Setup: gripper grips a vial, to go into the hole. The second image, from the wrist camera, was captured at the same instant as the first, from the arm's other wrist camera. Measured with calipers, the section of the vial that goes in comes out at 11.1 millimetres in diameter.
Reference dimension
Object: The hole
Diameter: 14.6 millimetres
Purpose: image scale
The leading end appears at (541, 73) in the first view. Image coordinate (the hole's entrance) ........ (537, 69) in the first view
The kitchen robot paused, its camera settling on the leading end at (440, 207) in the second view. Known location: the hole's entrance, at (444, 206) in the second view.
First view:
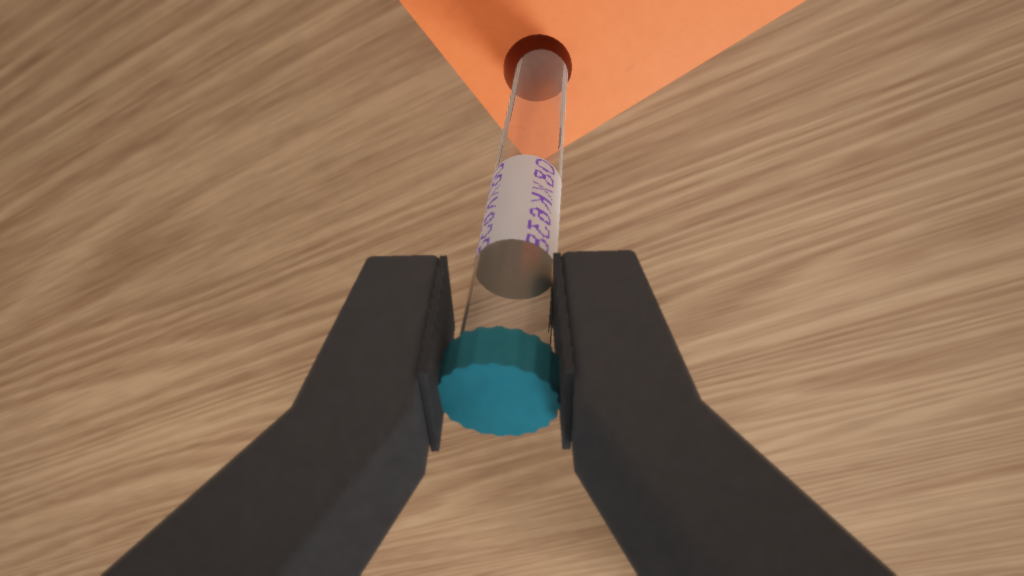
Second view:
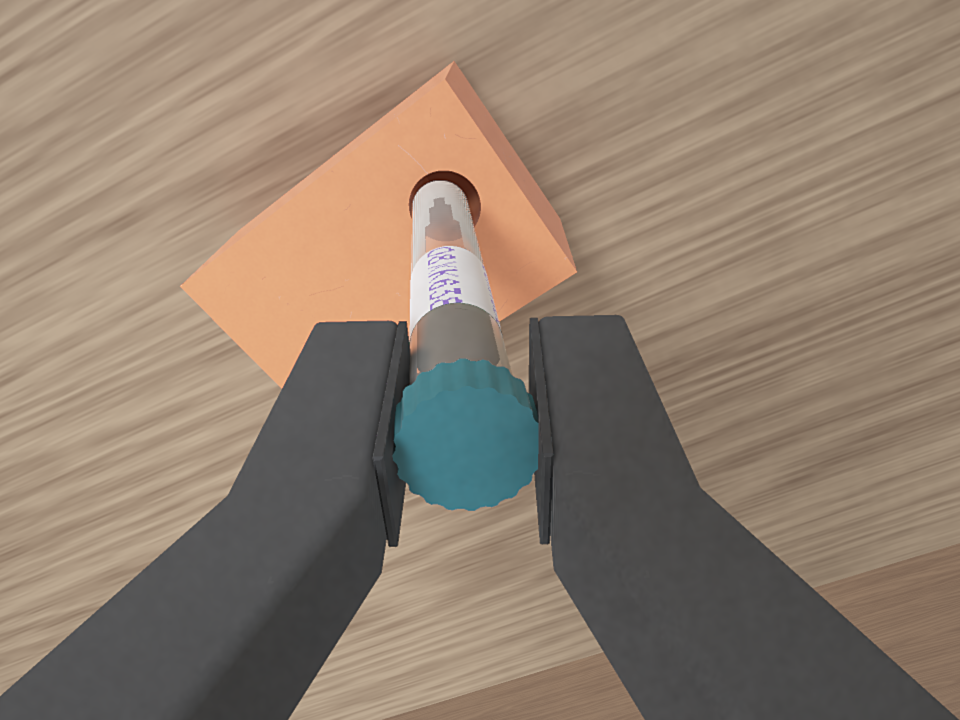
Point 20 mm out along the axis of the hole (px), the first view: (540, 114)
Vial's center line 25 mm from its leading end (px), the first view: (533, 134)
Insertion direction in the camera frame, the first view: [0.00, -0.70, 0.72]
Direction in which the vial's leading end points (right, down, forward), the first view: [0.10, -0.70, 0.71]
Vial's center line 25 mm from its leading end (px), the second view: (445, 248)
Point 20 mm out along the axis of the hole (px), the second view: (438, 238)
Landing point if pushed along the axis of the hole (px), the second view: (440, 205)
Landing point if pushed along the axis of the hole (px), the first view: (541, 70)
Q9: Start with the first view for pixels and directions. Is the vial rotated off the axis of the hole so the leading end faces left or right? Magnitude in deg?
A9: 5.5 degrees right
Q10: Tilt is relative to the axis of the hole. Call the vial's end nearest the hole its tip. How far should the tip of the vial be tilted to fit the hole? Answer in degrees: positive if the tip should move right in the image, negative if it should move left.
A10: -5.5°
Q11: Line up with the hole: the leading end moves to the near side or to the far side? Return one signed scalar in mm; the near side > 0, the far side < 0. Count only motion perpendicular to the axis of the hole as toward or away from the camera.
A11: 0.4
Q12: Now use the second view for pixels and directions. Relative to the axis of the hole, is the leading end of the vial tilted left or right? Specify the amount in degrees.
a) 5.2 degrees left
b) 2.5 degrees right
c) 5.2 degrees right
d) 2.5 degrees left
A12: a
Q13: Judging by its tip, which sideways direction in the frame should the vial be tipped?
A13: Right
